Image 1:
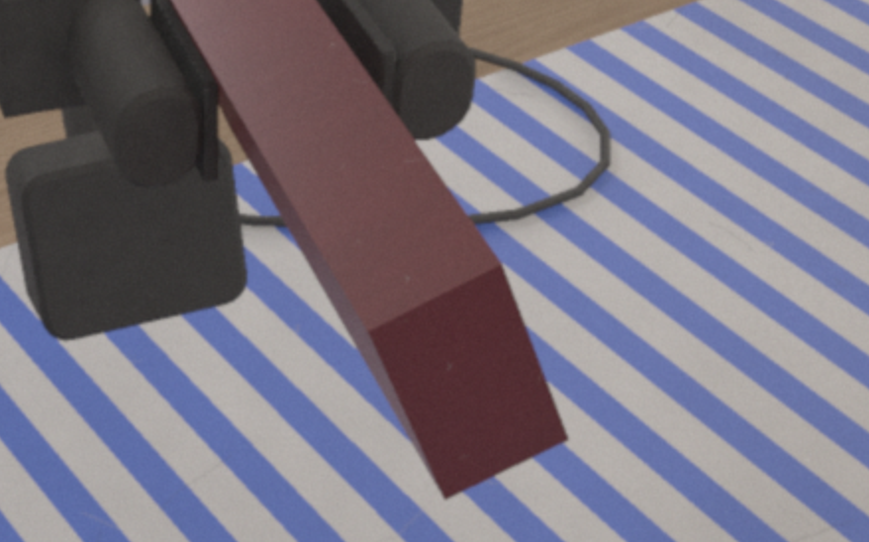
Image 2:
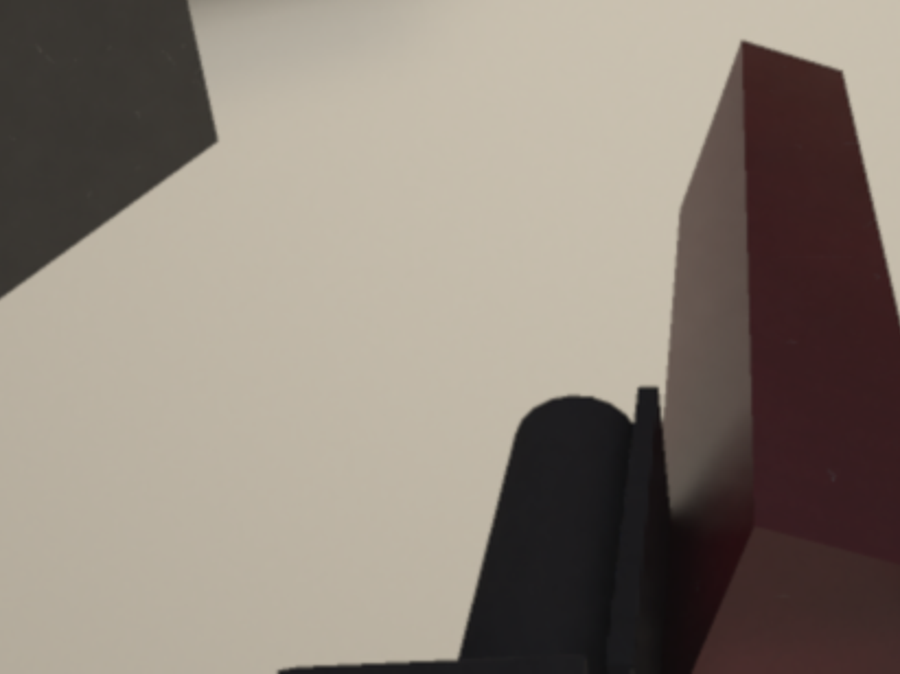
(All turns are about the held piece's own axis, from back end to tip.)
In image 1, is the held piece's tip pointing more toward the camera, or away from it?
toward

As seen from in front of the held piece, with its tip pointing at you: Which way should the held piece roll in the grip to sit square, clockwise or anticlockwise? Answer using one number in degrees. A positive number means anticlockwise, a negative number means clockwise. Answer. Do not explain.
-22

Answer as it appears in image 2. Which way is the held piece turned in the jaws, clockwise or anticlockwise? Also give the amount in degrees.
clockwise, 22°
